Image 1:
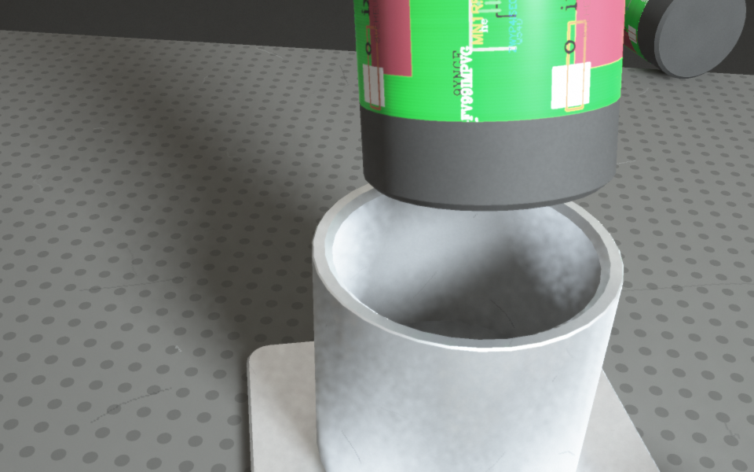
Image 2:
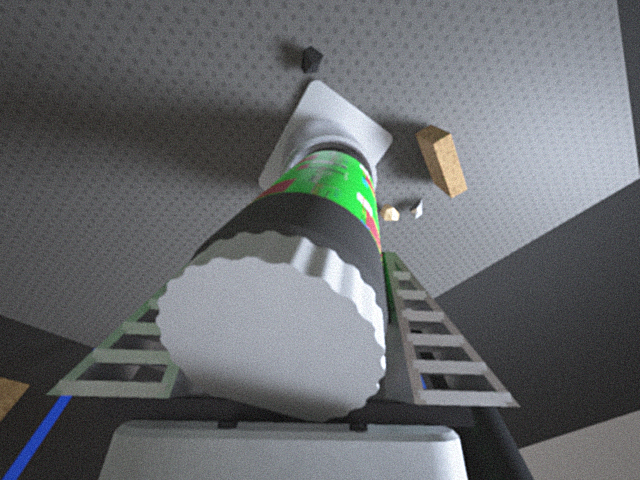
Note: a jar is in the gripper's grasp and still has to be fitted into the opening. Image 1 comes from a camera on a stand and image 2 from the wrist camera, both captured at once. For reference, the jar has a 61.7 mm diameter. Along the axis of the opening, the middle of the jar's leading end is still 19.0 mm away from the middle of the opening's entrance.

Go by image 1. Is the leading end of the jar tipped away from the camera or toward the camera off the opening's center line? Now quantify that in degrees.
14° toward
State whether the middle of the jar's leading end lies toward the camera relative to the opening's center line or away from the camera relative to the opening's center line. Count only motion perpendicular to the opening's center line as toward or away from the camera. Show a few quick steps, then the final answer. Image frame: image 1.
Image 1: leading end at (487, 175), opening at (466, 244)
Image 2: leading end at (331, 189), opening at (328, 186)
Let g be the gap along the axis, d the offset away from image 1's camera, and s the offset to the right in image 1
s ≈ 3.3 mm
In image 1 it looks 17.8 mm out along the axis: 0.82 g + 0.57 d - 0.01 s = 17.8
In image 2 it looks 3.2 mm out along the axis: 0.4 g - 0.85 d - 0.35 s = 3.2
Solving: g = 19.1 mm, d = 3.9 mm
So: away
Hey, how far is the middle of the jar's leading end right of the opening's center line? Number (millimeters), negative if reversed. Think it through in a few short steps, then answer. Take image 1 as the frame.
Leading end at (487, 175), opening at (466, 244)
Gap along the axis ≈ 19.0 mm
Pushed straight in, it lands at (479, 238)
Its miss has a component of 12.8 px right
Scale that way ≈ 3.85 px/mm
Offset = 12.8 / 3.85 = 3.3 mm
So: +3.3
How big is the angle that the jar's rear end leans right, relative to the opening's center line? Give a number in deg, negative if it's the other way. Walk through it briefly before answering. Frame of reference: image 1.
Leading end at (487, 175)
30 mm back along its center line: (486, 53)
If it were straight, that would be at (500, 61)
The difference has a component of 14.7 px left
At about 4.32 px/mm, that's 14.7 / 4.32 = 3.4 mm
Its rear end leans asin(3.4 / 30) = 7° that way, so its leading end points right
So: -7
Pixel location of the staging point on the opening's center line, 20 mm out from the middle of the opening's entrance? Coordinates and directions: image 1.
(473, 178)
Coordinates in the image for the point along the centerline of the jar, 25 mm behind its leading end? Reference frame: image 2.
(327, 200)
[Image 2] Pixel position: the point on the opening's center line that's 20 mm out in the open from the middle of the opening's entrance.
(331, 196)
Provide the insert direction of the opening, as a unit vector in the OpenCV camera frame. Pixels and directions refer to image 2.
[-0.08, -0.56, 0.82]
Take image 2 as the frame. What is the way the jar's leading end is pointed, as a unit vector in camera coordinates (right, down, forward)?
[0.15, -0.46, 0.87]
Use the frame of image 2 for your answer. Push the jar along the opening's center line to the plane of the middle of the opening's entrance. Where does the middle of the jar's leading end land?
(329, 180)
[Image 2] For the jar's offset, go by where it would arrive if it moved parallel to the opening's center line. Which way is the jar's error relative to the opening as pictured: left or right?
Right
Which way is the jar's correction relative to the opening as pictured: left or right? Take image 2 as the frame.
Left
